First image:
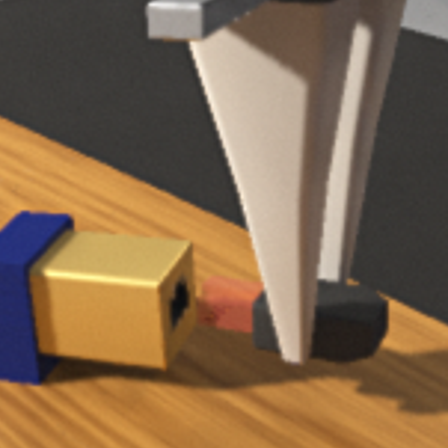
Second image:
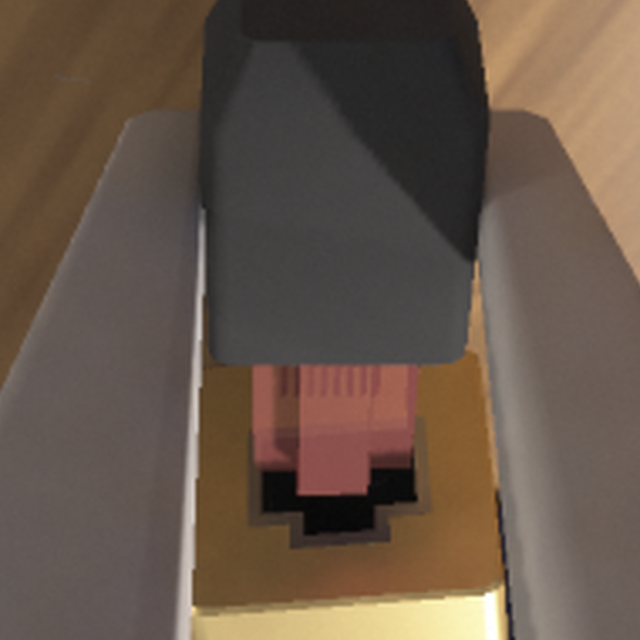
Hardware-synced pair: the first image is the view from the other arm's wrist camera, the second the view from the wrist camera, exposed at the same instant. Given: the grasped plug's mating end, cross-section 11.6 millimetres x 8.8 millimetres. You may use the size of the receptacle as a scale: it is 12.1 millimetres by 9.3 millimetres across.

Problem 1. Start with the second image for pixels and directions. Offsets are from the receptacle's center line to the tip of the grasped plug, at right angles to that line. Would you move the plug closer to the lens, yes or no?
No
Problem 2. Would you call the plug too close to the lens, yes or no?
Yes
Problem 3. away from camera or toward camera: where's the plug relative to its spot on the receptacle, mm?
toward camera, 1.9 mm
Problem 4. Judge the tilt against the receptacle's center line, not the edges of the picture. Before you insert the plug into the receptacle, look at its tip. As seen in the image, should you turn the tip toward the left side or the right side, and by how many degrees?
The right side, 6 degrees
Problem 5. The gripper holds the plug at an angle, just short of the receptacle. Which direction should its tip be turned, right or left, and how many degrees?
Right, 6 degrees
